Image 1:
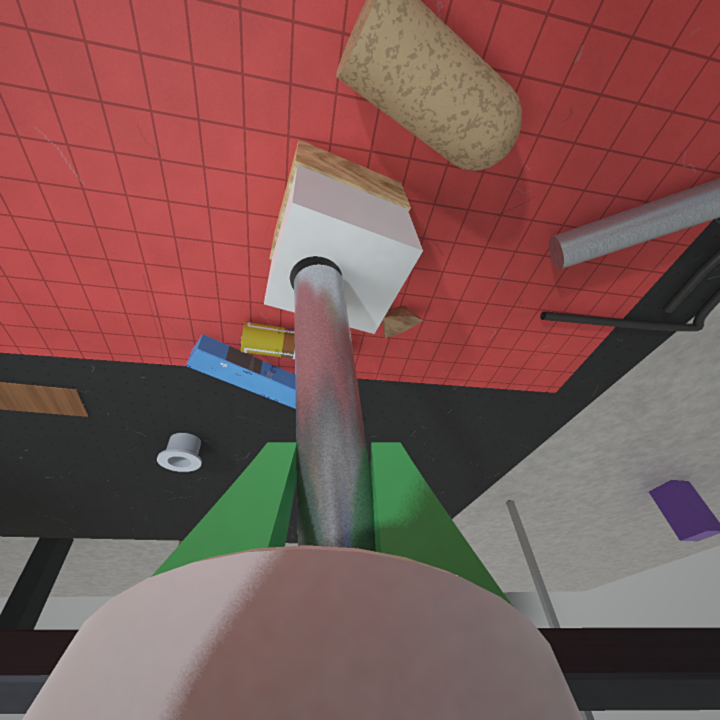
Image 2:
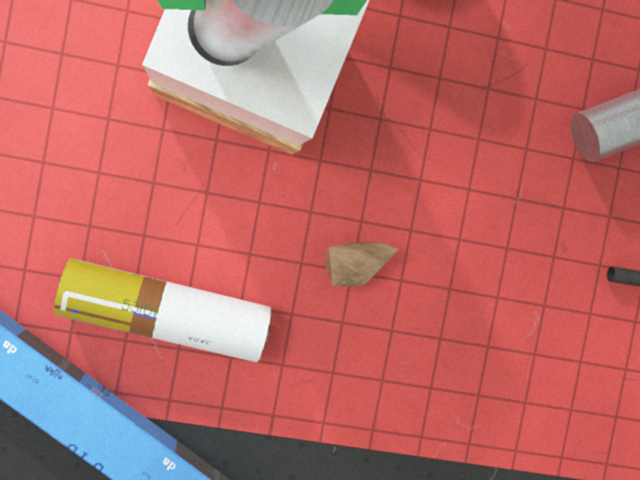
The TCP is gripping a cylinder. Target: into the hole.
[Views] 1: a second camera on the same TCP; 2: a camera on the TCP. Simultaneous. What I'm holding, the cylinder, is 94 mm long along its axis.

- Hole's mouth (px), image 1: (316, 280)
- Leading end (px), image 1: (318, 285)
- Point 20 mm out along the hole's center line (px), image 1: (315, 315)
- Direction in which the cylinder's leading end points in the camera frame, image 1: [-0.11, -0.79, 0.60]
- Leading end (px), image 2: (229, 25)
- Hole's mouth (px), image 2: (226, 27)
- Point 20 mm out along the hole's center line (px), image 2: (227, 9)
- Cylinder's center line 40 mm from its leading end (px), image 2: (244, 6)
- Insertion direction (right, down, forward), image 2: [-0.14, -0.06, 0.99]
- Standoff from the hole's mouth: 3.1 mm
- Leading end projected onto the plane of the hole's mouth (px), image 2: (229, 27)
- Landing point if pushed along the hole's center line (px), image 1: (318, 280)

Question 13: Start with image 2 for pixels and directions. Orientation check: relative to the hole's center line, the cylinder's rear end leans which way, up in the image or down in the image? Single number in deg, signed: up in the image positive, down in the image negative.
-6

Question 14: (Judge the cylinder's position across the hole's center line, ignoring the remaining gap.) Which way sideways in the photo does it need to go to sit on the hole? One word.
left

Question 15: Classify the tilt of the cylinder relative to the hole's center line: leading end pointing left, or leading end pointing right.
Left
